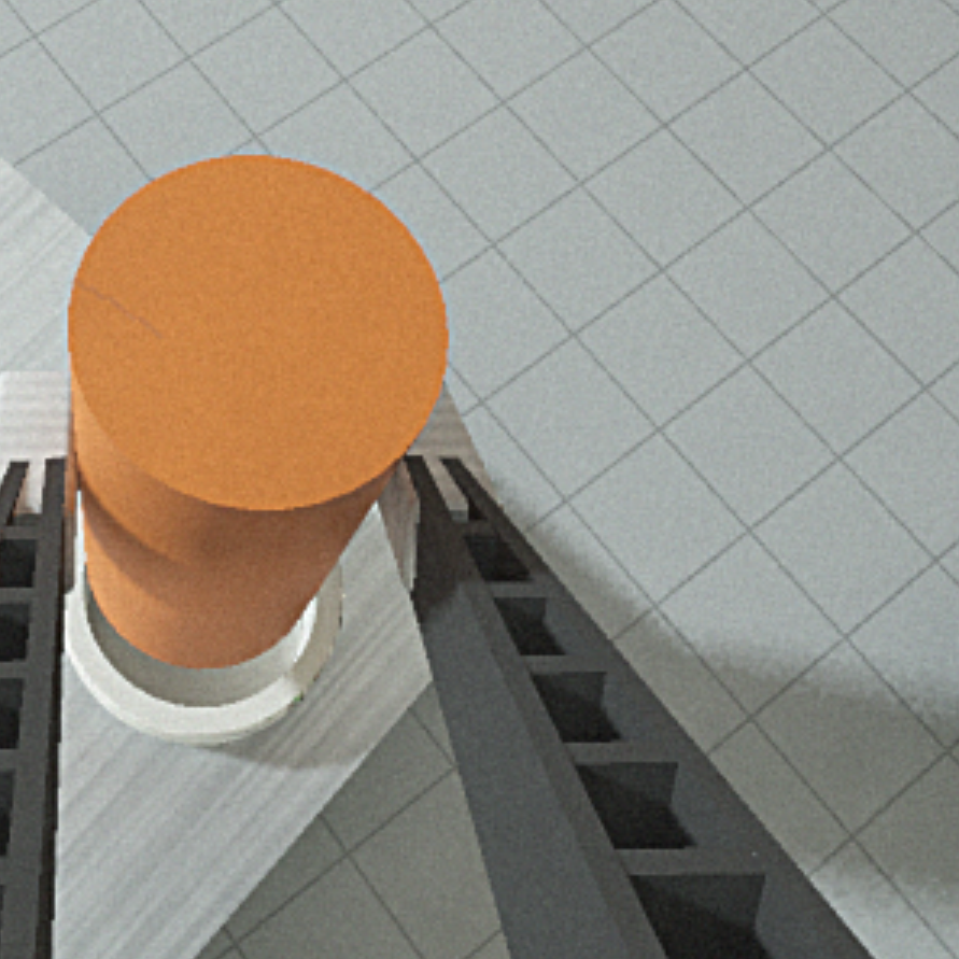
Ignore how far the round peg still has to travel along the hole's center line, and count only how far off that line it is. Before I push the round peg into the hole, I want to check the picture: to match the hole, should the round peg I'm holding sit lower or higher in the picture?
lower
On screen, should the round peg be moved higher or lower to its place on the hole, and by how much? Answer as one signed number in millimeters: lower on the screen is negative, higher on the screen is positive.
-1.4 mm
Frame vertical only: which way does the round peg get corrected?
Toward the bottom
